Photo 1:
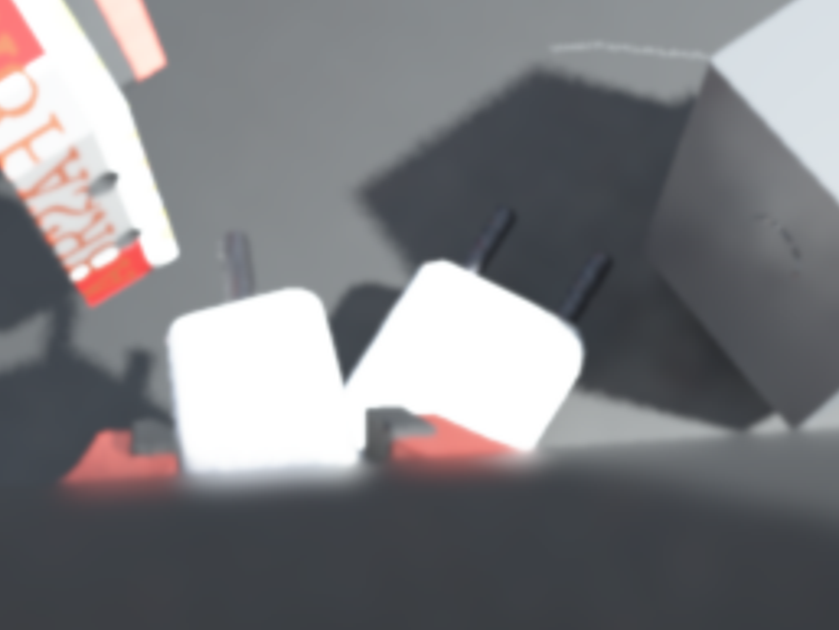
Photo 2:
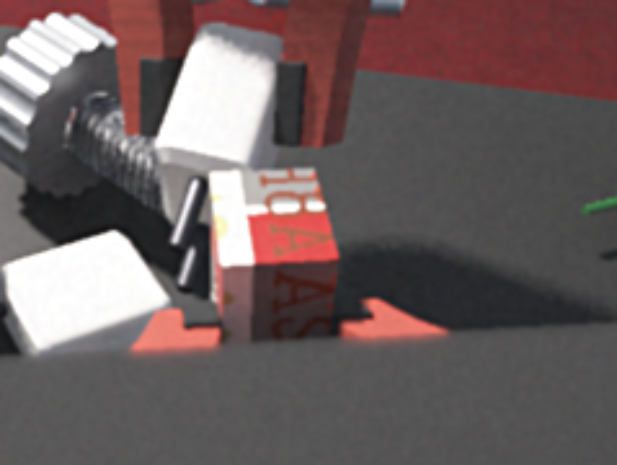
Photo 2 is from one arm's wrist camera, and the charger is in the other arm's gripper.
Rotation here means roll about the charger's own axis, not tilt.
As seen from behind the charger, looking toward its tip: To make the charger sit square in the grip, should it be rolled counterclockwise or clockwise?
clockwise
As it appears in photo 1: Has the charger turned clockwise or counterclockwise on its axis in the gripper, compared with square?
counterclockwise
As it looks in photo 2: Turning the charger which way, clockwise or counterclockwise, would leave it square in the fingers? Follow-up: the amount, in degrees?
15° counterclockwise
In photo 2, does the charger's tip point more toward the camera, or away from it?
toward
